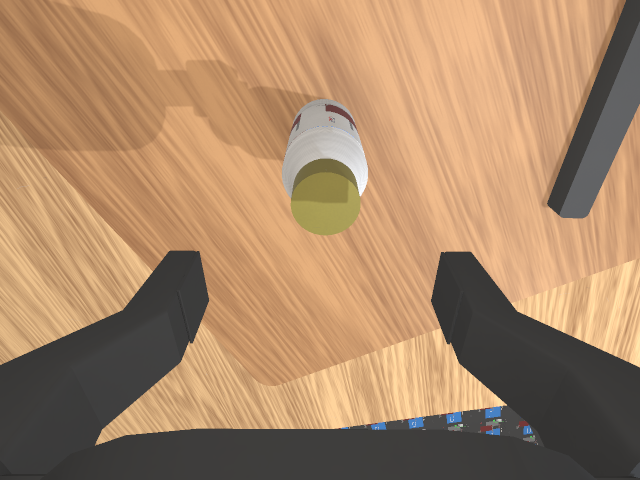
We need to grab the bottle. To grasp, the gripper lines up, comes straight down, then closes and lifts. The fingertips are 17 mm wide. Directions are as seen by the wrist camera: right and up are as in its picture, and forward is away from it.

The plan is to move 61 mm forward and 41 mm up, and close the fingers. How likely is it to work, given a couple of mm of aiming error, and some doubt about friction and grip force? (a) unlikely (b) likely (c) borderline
c

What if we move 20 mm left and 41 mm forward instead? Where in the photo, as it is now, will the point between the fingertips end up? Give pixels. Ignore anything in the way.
(268, 266)

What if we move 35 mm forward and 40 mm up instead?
(320, 156)

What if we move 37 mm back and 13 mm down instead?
(320, 372)

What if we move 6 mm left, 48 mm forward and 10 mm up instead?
(305, 238)
